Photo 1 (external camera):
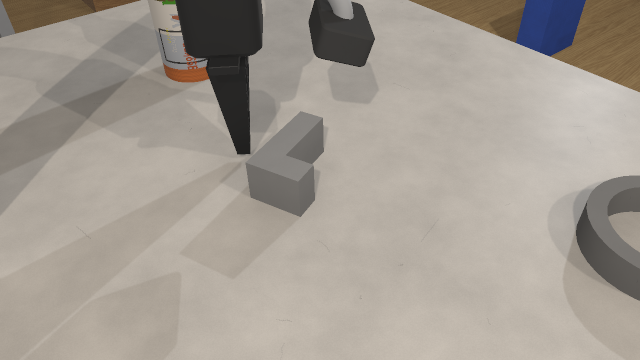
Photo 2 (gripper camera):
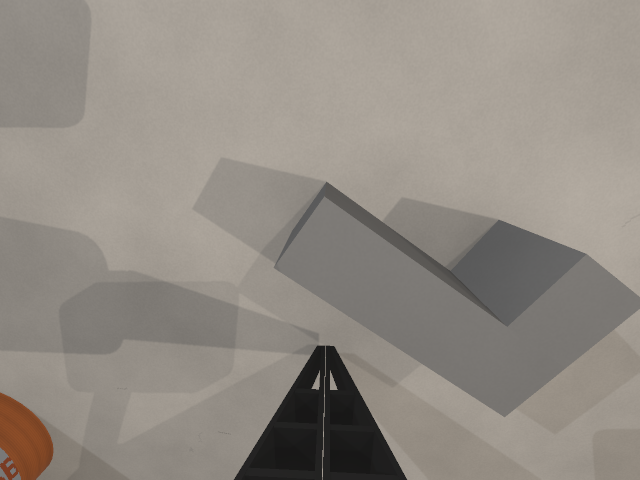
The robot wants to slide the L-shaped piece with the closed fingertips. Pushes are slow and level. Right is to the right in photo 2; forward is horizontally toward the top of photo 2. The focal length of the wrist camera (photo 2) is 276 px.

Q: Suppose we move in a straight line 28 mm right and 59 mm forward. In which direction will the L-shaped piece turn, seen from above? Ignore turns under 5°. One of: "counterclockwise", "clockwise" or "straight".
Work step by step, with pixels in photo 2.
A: The push goes from (325, 357) to (413, 210).
In photo 2, it goes mostly up.
The center of mass is at (435, 287). Projected to the push's height, it's at (423, 272).
The push's line passes left of the center of mass.
Pushing up, left of the center of mass, turns it clockwise.
Answer: clockwise

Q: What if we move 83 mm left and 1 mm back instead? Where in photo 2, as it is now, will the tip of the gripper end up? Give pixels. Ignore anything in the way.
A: (120, 354)

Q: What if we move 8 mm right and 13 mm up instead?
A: (346, 383)

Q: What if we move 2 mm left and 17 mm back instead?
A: (319, 391)

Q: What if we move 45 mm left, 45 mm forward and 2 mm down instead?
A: (201, 246)

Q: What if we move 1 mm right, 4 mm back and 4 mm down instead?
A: (328, 358)
